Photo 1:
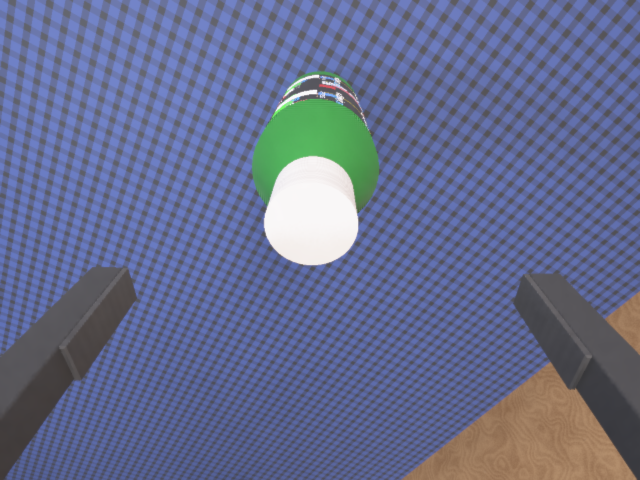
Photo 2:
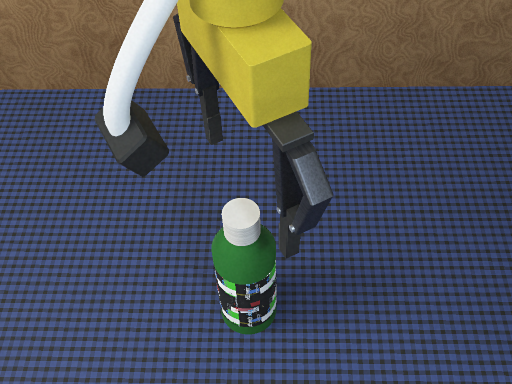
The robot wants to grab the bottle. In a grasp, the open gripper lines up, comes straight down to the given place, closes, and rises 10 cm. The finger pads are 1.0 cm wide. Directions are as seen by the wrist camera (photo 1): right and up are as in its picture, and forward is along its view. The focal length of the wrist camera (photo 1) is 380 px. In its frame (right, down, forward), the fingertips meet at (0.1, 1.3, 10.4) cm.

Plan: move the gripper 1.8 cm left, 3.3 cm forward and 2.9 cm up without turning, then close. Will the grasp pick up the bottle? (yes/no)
yes

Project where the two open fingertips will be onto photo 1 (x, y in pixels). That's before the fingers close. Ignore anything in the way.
(126, 193) and (418, 196)

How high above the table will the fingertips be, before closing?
12.5 cm
